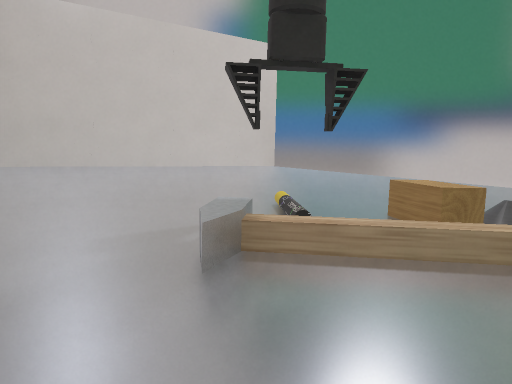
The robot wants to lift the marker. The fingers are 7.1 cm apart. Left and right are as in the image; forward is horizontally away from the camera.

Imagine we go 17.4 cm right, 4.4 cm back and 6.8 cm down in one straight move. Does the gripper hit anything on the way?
Yes.
